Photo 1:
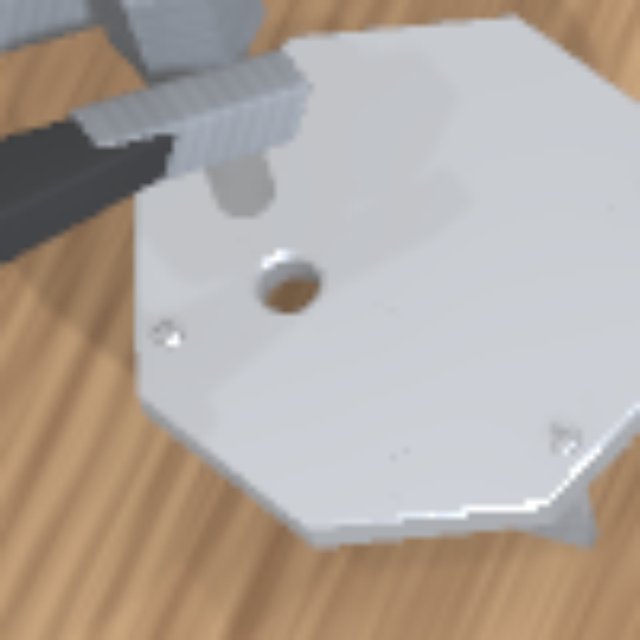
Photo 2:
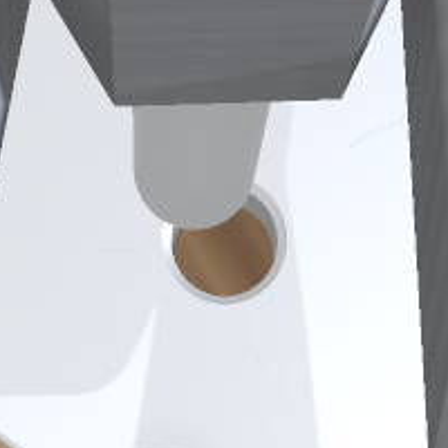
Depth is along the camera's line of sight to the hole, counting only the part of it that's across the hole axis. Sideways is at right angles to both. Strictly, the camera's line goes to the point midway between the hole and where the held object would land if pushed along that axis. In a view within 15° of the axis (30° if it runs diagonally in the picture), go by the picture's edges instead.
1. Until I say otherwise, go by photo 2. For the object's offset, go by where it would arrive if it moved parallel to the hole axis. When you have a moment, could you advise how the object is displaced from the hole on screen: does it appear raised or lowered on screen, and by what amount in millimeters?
Lowered, 0.7 mm
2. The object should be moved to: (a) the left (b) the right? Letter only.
b
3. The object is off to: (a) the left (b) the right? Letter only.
a
